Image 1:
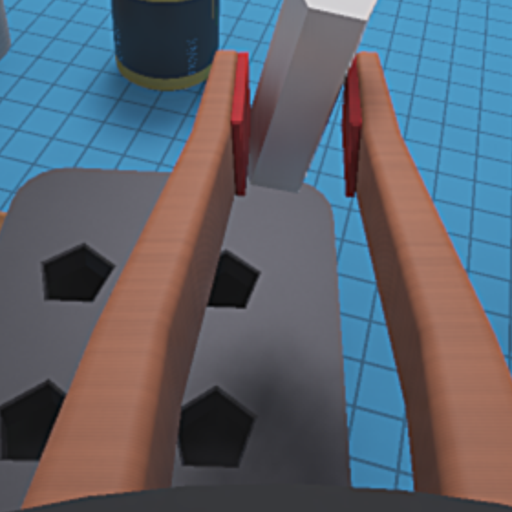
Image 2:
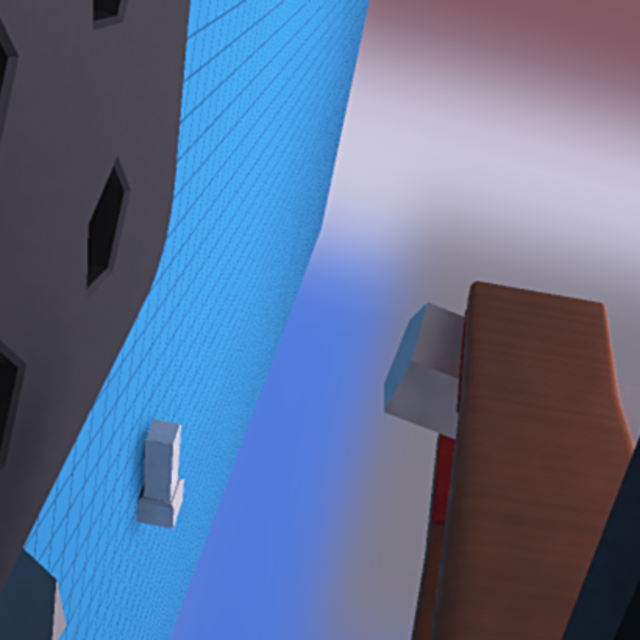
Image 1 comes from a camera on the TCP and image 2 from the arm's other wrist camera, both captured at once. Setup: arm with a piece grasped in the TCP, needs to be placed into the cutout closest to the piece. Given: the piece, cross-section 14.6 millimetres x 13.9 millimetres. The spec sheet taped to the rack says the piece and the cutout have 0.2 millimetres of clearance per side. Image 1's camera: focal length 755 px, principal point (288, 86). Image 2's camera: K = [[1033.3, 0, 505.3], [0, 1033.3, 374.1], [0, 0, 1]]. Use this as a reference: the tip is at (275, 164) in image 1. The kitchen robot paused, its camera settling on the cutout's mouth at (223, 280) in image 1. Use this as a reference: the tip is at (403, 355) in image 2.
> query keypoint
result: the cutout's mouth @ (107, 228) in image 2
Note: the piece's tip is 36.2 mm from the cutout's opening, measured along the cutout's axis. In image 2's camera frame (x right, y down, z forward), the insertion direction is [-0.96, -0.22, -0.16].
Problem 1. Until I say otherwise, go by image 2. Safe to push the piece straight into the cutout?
No. Tilt the piece's rear end 8° toward the top of the picture and 5° nearer to the camera, pivoting on its tip. Shift the piece 6.6 mm toward the top of the picture and 5.9 mm nearer to the camera. Then slide it straight in.
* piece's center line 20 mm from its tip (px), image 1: (302, 86)
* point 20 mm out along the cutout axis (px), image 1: (226, 220)
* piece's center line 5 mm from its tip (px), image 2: (439, 369)
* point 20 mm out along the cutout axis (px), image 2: (282, 270)
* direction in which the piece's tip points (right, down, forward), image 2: [-0.90, -0.36, -0.25]
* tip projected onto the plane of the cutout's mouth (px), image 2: (106, 286)
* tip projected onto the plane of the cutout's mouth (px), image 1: (264, 280)
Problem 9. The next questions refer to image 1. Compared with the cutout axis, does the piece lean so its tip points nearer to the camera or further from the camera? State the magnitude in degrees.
1° further
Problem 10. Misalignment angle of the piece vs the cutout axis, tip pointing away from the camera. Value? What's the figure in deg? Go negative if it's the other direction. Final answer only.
1
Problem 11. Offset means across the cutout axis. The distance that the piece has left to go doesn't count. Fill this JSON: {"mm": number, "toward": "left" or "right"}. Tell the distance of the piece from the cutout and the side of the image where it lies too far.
{"mm": 8.8, "toward": "right"}
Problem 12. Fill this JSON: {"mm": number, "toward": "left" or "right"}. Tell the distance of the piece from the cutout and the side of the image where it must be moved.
{"mm": 8.8, "toward": "left"}
